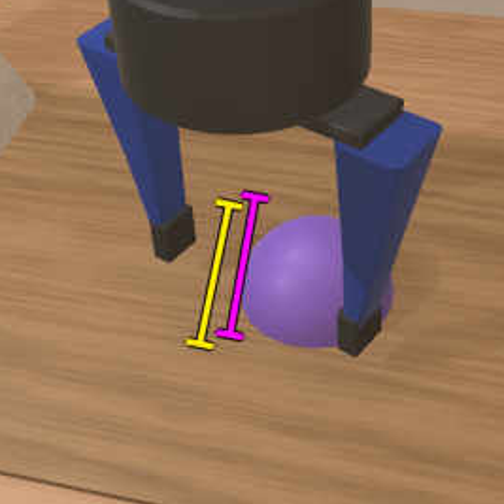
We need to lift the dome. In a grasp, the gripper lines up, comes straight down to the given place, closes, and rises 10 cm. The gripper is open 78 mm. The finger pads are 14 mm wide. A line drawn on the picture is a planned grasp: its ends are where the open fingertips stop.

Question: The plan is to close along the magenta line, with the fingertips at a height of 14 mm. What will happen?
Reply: It slips out as the fingers close.
